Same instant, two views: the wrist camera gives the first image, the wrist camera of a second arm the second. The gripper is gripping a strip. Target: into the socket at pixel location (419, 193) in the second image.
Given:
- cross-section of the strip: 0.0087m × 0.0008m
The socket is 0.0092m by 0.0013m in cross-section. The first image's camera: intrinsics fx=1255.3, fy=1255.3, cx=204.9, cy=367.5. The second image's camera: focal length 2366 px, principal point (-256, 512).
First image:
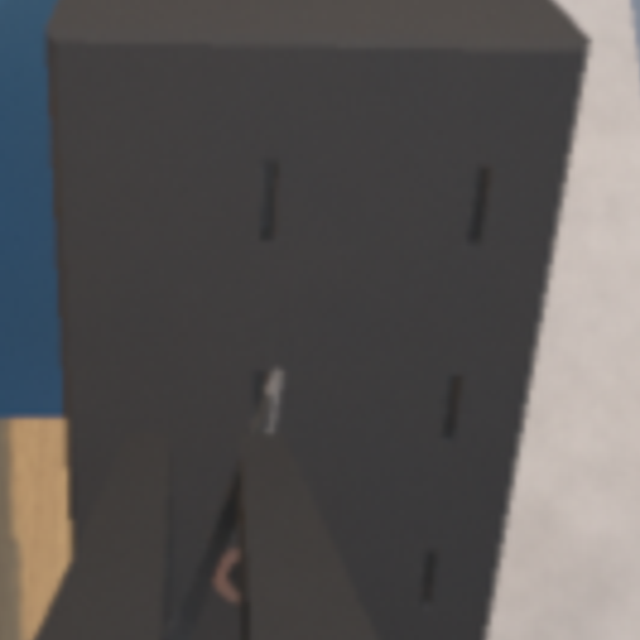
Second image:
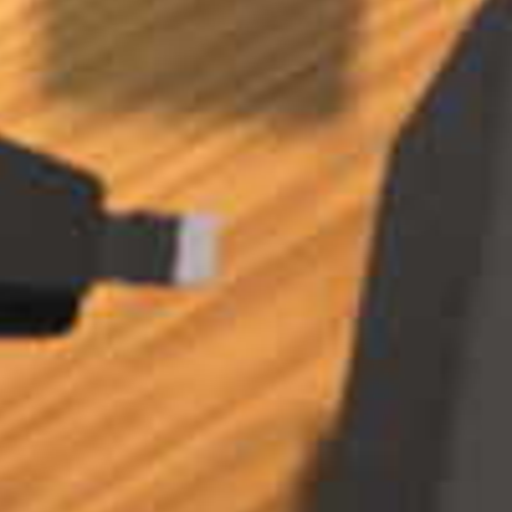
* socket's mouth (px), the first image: (268, 203)
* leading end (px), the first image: (274, 403)
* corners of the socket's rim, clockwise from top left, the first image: (264, 164), (276, 164), (272, 241), (260, 240)
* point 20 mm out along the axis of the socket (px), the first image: (275, 283)
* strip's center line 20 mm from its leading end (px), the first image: (220, 534)
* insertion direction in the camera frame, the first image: [0.01, -0.51, 0.86]
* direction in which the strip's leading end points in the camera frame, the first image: [0.29, -0.57, 0.77]
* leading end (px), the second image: (215, 249)
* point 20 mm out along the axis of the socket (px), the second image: (247, 152)
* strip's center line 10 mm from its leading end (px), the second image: (125, 248)
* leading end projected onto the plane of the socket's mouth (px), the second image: (402, 294)
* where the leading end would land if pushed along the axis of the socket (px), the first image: (267, 306)

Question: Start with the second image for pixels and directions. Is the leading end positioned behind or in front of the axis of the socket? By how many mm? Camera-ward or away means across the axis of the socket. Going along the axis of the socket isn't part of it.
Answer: 6.2 mm in front

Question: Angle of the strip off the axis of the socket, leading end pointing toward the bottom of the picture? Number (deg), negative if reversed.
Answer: -13

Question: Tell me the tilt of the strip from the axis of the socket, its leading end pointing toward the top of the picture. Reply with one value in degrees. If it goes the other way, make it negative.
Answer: 13

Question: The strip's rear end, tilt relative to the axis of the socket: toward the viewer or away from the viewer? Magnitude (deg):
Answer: 12° away

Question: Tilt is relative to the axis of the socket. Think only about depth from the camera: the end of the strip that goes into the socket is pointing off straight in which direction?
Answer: Toward the camera

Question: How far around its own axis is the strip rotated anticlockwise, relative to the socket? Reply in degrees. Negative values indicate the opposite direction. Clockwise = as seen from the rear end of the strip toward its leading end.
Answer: -5

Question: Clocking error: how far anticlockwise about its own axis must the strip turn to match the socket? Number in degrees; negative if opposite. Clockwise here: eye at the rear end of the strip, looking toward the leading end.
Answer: 5

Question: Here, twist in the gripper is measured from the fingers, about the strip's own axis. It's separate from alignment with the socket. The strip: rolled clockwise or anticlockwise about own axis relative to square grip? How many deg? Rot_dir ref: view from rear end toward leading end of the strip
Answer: 5° clockwise

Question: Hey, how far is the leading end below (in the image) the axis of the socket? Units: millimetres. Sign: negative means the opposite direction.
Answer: 11.3

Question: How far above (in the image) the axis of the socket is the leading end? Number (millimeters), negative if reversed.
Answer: -11.3
